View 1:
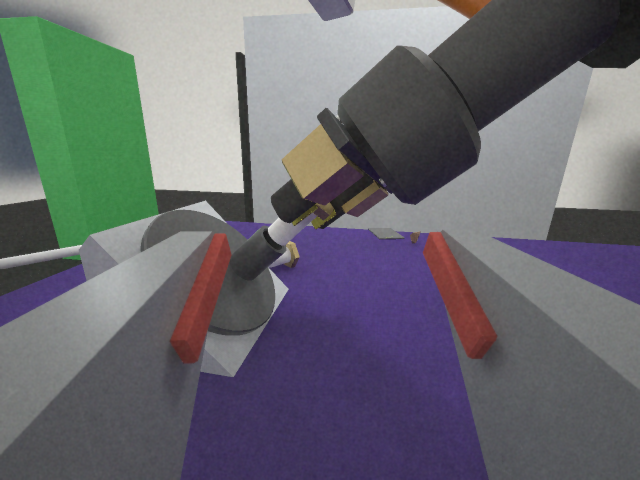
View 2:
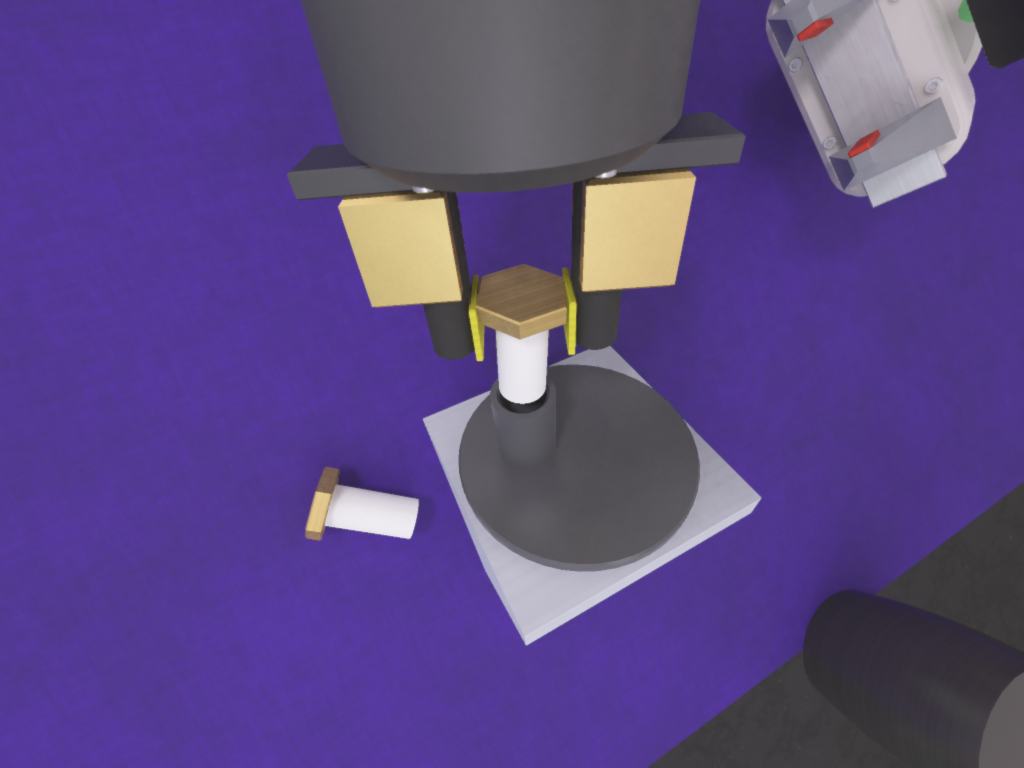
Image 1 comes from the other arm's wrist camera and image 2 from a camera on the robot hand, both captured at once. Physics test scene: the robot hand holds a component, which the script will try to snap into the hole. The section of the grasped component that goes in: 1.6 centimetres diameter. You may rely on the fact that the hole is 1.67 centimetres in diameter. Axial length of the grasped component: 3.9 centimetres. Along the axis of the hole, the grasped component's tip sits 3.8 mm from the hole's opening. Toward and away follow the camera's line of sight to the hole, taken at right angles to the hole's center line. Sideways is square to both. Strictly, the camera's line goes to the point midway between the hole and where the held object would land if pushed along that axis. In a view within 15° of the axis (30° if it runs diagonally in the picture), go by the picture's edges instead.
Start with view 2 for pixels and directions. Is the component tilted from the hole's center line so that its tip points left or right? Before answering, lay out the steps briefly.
Tip at (522, 385)
30 mm back along its center line: (522, 316)
If it were straight, that would be at (516, 317)
The difference has a component of 5.3 px right
At about 3.4 px/mm, that's 5.3 / 3.4 = 1.6 mm
Its rear end leans asin(1.6 / 30) = 3° that way, so its tip points left
So: Left

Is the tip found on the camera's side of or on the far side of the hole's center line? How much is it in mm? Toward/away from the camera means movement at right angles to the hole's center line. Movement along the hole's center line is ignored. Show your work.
View 2: tip at (522, 385), hole at (522, 392)
View 1: tip at (277, 235), hole at (273, 239)
Let g be the gap along the axis, d the offset away from view 2's camera, and s the offset to the right in view 2
s ≈ 0.0 mm
In view 2 it looks 2.5 mm out along the axis: 0.66 g + 0.75 d = 2.5
In view 1 it looks 3.4 mm out along the axis: 0.9 g - 0.18 d - 0.4 s = 3.4
Solving: g = 3.8 mm, d = 0.0 mm
So: 0.0 mm

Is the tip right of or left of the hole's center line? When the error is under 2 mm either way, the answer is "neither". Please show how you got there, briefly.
Tip at (522, 385), hole at (522, 392)
Gap along the axis ≈ 3.8 mm
Pushed straight in, it lands at (522, 392)
Its miss has a component of 0.0 px right
Scale that way ≈ 2.86 px/mm
Offset = 0.0 / 2.86 = 0.0 mm
So: neither
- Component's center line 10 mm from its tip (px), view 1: (287, 226)
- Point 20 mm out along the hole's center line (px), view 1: (294, 220)
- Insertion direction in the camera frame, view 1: [-0.72, 0.60, 0.33]
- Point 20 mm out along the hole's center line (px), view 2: (519, 351)
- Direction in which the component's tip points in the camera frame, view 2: [0.02, 0.68, 0.74]
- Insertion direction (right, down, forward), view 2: [0.07, 0.67, 0.74]
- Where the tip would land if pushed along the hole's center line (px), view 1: (273, 239)
